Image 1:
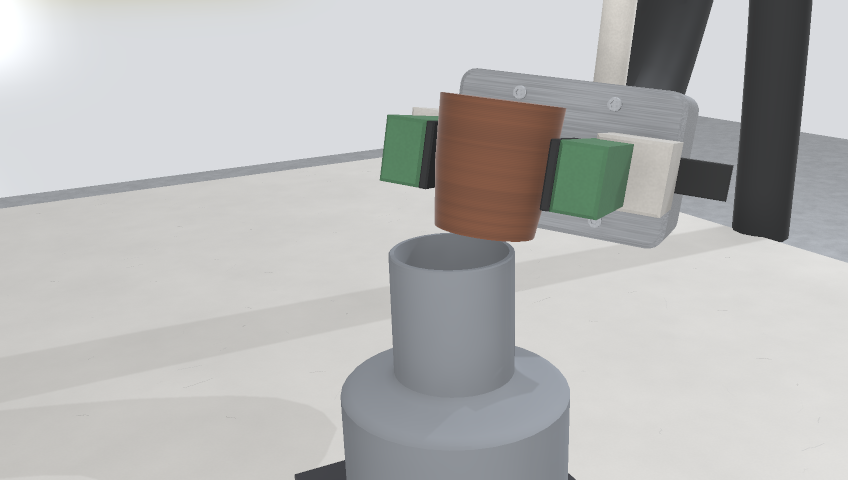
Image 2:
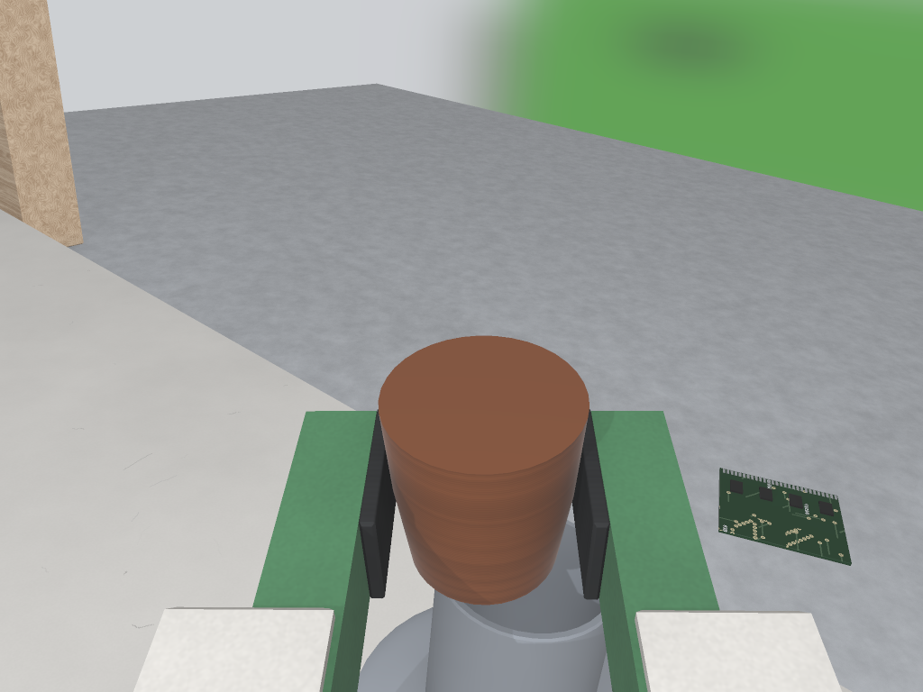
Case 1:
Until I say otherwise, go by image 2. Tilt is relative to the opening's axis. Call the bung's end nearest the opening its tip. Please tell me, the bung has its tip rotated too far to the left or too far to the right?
Too far to the right.
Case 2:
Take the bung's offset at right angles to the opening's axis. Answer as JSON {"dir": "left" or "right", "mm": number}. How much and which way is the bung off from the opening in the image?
{"dir": "left", "mm": 9}
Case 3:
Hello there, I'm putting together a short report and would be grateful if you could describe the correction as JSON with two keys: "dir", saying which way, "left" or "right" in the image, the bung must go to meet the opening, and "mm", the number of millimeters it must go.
{"dir": "right", "mm": 9}
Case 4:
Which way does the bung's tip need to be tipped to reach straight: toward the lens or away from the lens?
Toward the lens, by 10°.
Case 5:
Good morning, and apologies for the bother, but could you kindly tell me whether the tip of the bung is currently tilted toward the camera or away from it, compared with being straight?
Away
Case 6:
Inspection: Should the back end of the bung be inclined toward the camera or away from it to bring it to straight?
The back end should be inclined 10° away from the camera.
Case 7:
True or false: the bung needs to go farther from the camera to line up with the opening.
True
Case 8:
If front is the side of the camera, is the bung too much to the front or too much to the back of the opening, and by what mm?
Too much to the front, 2 mm.
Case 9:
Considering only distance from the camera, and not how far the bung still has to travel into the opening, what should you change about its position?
Move it farther from the camera
